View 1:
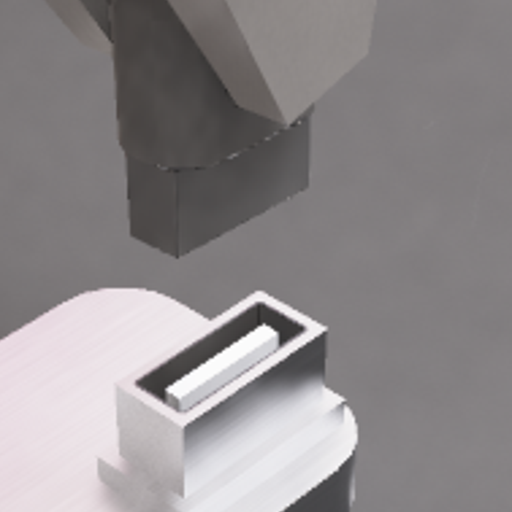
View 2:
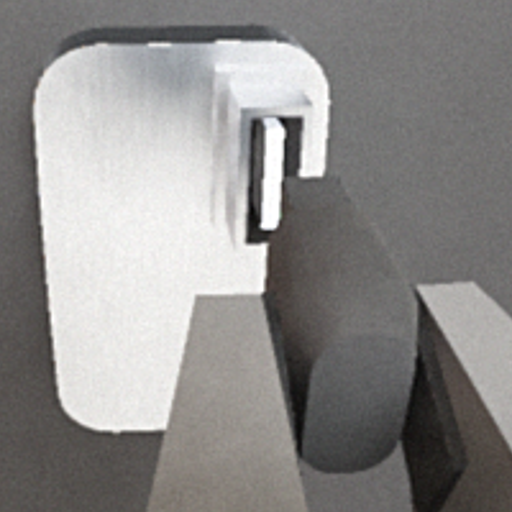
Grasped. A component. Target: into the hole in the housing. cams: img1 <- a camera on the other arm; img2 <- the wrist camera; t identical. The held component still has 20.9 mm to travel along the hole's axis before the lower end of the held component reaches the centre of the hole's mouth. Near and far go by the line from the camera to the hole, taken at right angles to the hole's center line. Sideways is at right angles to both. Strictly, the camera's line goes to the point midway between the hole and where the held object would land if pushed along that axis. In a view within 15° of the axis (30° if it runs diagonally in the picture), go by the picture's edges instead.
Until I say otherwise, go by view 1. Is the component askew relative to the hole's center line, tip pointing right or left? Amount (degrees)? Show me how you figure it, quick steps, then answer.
Tip at x=221, y=212
10 mm back along its center line: x=219, y=131
If it were straight, that would be at x=221, y=135
The difference has a component of 1.6 px left
At about 9.11 px/mm, that's 1.6 / 9.11 = 0.2 mm
Its tail end leans asin(0.2 / 10) = 1° that way, so its tip points right
So: right, 1°
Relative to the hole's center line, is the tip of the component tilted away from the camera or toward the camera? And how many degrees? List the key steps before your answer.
Tip at x=221, y=212
10 mm back along its center line: x=219, y=131
If it were straight, that would be at x=221, y=135
The difference has a component of 4.3 px away from the camera
At about 4.88 px/mm, that's 4.3 / 4.88 = 0.9 mm
Its tail end leans asin(0.9 / 10) = 5° that way, so its tip points toward the camera
So: toward, 5°
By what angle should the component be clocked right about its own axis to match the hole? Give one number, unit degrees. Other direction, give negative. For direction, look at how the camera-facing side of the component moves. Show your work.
Across its tip, its midline runs from x=197, y=201 to x=246, y=223
Matched to the hole, that would run from x=197, y=201 to x=246, y=223
So it's rolled about 0°
So: 0
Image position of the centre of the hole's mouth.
x=222, y=355
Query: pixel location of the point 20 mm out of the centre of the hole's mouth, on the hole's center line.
x=222, y=219
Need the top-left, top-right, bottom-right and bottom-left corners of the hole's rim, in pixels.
x=135, y=383, x=259, y=302, x=306, y=328, x=182, y=412
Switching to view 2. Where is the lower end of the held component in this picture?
x=303, y=250
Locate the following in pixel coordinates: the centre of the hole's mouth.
x=273, y=182
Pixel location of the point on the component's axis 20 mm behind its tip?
x=332, y=333
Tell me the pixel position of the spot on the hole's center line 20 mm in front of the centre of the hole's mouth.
x=302, y=246
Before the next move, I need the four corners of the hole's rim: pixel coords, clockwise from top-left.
x=251, y=118, x=302, y=117, x=293, y=240, x=246, y=243
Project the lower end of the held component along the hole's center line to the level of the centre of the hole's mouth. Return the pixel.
x=273, y=182
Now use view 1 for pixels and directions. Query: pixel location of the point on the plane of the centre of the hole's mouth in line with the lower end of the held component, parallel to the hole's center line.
x=222, y=355
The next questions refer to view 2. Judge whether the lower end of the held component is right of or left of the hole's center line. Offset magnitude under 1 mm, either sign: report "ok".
ok
